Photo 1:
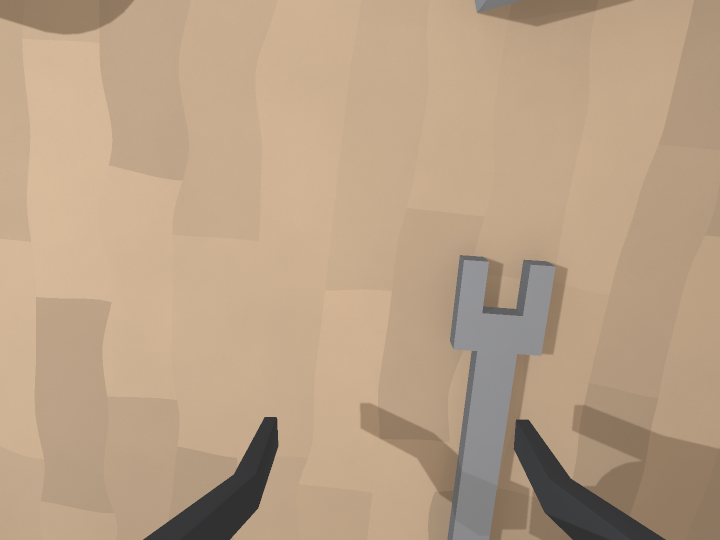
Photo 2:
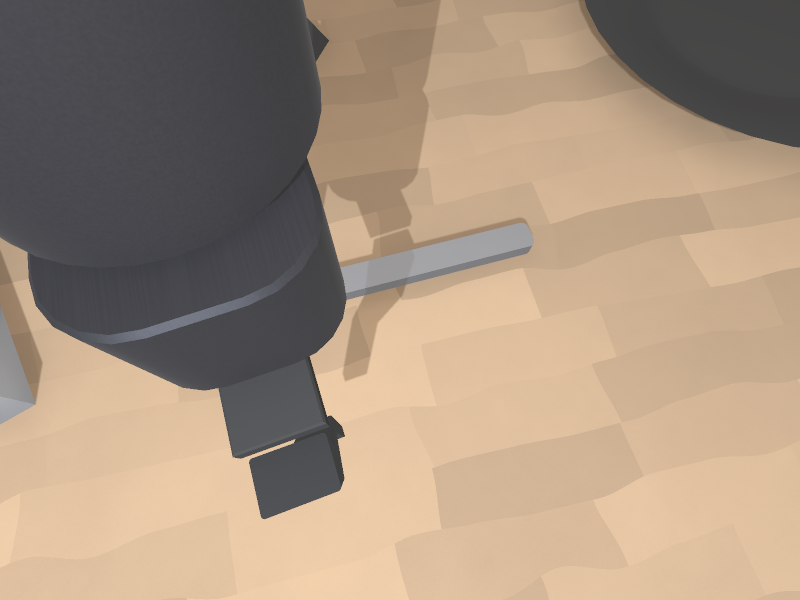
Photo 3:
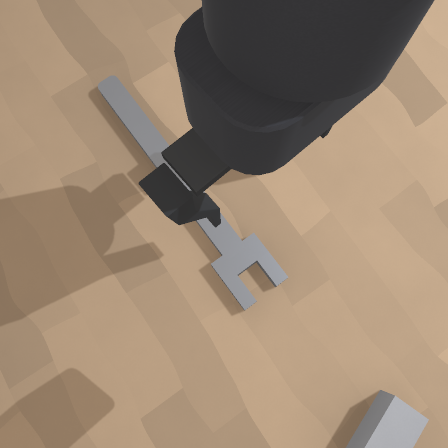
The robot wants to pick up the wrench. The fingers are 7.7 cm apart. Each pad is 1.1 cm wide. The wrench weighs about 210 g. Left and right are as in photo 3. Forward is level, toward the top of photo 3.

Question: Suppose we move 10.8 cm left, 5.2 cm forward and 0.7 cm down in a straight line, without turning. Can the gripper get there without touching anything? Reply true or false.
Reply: true
